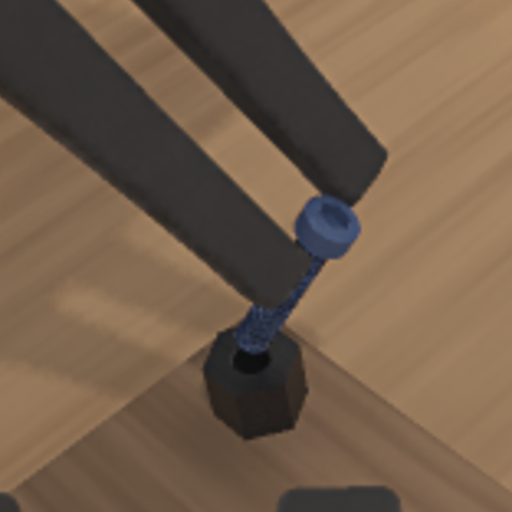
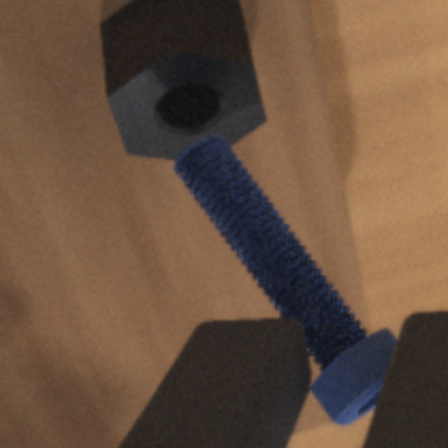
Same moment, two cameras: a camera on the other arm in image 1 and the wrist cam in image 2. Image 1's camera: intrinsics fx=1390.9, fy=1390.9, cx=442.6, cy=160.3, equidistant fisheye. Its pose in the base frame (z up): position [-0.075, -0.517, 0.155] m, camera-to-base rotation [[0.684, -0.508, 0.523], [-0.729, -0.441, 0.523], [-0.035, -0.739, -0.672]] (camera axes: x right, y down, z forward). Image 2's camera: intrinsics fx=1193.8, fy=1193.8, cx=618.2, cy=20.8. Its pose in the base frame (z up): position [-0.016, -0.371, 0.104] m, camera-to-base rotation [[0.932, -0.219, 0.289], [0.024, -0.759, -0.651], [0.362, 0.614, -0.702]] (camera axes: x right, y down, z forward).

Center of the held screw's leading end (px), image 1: (250, 339)
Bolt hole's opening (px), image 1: (251, 357)
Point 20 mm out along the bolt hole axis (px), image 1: (224, 231)
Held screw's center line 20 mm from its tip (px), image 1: (329, 223)
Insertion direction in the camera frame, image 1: [0.04, 0.74, 0.67]
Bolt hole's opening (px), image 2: (190, 109)
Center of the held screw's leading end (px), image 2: (197, 152)
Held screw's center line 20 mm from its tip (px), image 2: (368, 383)
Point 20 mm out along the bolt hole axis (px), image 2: (226, 334)
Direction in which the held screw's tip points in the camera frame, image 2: [-0.64, -0.72, 0.26]
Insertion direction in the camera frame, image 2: [-0.36, -0.61, 0.70]
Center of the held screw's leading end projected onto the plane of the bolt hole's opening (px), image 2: (191, 117)
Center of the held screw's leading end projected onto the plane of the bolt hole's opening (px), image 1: (255, 361)

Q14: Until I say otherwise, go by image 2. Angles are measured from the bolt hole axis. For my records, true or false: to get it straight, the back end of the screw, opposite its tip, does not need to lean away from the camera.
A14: True

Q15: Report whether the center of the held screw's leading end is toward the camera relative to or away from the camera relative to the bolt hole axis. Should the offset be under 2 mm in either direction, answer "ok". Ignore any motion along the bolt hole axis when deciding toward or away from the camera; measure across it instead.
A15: ok

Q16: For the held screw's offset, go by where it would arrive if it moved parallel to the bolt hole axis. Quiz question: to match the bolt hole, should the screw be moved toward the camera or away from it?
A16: Toward it

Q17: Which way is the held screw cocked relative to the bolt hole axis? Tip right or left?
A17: Left

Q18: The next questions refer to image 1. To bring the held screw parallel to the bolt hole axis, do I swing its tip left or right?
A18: Right
